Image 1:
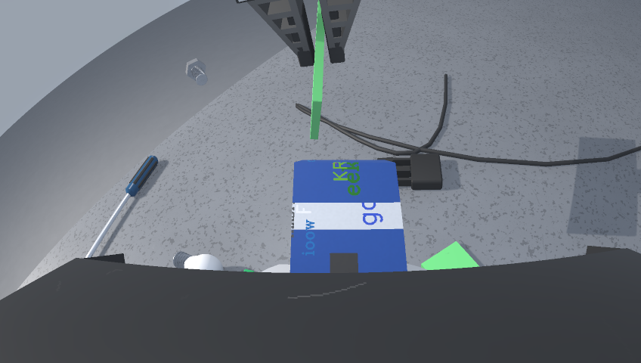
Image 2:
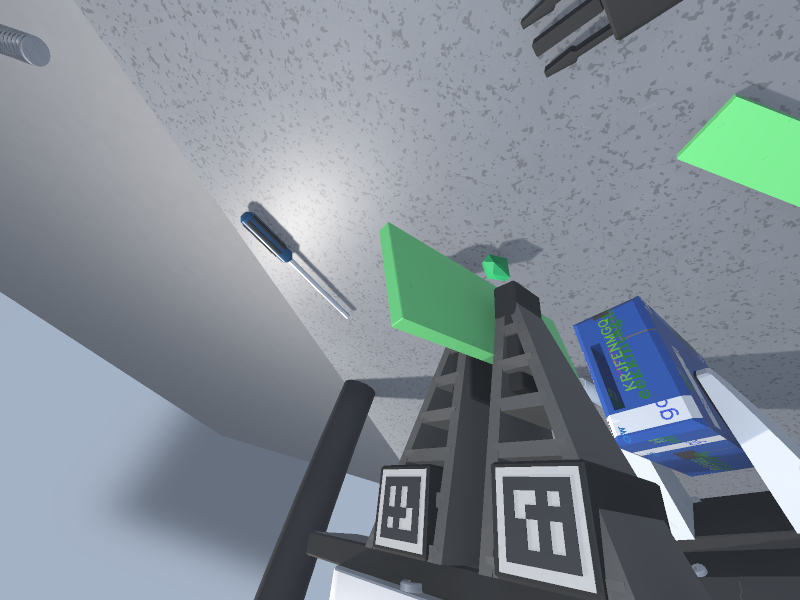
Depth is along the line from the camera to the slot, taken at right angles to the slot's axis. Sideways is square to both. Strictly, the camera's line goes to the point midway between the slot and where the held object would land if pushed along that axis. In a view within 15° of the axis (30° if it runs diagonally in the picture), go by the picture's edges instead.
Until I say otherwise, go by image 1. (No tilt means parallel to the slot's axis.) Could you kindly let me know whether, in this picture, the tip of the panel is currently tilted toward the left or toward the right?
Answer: The tip is tilted toward the left.
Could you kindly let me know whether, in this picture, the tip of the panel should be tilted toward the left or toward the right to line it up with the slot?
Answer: The tip should be tilted toward the right.
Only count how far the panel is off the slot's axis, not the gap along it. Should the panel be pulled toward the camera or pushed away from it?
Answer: pushed
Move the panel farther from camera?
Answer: Yes
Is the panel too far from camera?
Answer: No
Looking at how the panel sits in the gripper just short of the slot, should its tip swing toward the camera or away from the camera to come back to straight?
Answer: Its tip should swing 6° toward the camera.
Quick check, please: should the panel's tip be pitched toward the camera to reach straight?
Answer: Yes
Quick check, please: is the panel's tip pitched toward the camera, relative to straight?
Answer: No
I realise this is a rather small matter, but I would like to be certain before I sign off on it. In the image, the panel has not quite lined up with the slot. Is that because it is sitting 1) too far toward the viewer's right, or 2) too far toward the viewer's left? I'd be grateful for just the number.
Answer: 2
